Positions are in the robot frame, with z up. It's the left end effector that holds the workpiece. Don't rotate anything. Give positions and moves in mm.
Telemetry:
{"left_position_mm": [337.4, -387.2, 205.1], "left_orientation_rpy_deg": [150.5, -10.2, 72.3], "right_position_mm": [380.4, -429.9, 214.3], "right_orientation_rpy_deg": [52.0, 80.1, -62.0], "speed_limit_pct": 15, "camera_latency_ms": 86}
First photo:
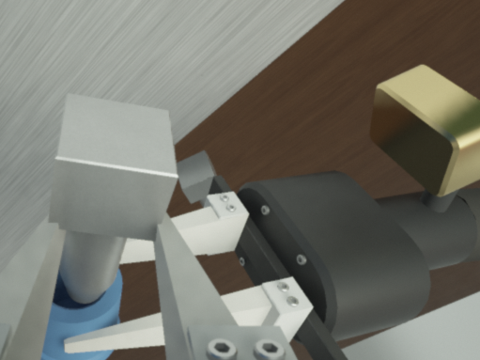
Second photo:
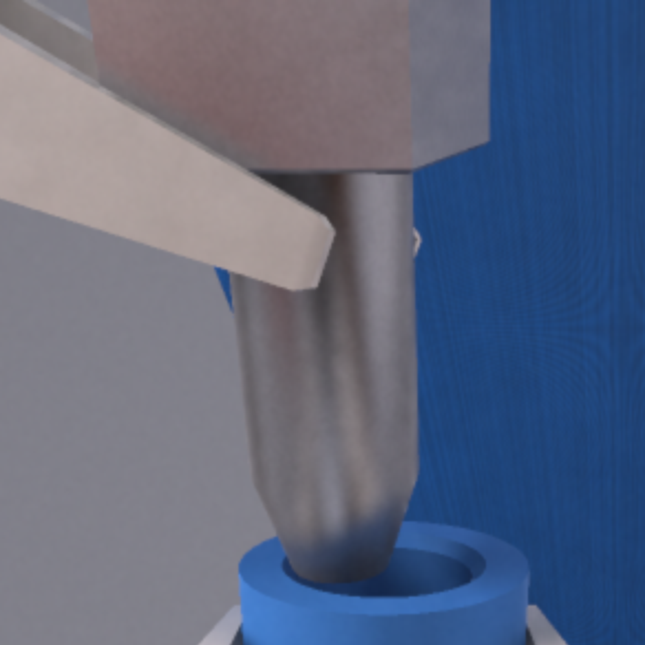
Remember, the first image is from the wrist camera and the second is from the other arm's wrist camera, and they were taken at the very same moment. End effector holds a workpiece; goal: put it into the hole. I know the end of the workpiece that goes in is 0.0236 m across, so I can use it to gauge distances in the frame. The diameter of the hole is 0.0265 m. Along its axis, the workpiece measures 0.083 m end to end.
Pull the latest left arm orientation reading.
[150.5, -10.2, 72.3]
